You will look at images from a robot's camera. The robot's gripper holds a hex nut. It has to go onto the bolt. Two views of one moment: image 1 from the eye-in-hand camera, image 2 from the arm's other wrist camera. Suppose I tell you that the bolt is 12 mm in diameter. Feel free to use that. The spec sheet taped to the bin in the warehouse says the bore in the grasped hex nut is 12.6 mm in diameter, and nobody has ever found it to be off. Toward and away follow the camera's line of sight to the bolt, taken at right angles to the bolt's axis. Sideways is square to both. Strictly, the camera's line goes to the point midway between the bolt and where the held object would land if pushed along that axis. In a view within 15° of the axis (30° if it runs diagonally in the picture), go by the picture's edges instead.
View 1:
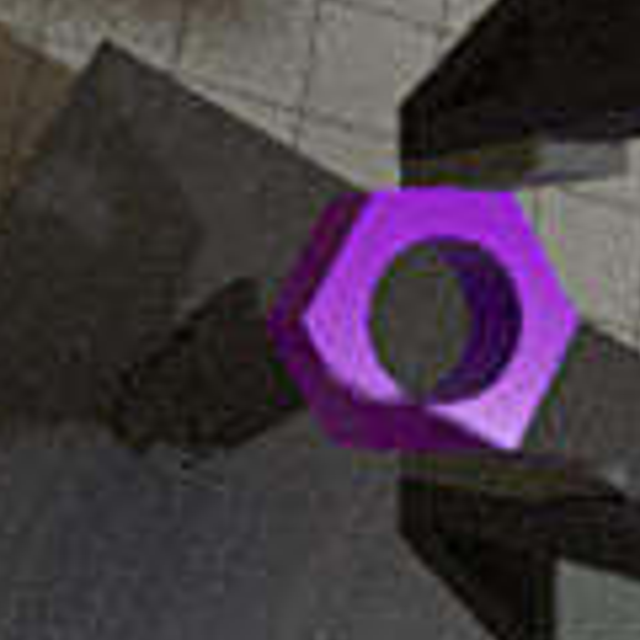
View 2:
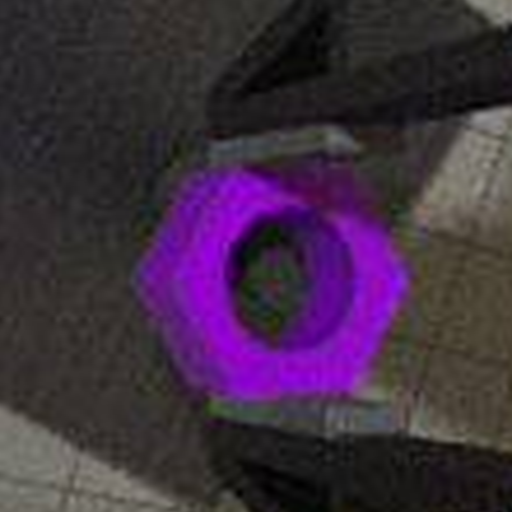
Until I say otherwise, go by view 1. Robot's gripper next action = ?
Swing the hex nut's back end 13 degrees up in the image, pivoting on its leading end. Shift the hex nut 8.5 mm left and 1.4 mm down in the image. Then push it straight on.
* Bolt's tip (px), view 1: [268, 343]
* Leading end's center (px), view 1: [395, 320]
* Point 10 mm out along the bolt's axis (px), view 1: [308, 314]
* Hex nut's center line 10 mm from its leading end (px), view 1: [444, 320]
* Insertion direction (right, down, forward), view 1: [-0.40, 0.23, 0.89]
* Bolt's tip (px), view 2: [303, 259]
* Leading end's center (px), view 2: [244, 279]
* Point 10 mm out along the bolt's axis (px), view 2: [348, 283]
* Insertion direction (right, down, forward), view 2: [-0.40, -0.23, 0.89]
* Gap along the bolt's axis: 6.1 mm
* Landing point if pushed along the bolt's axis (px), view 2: [220, 264]
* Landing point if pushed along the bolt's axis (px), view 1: [368, 337]
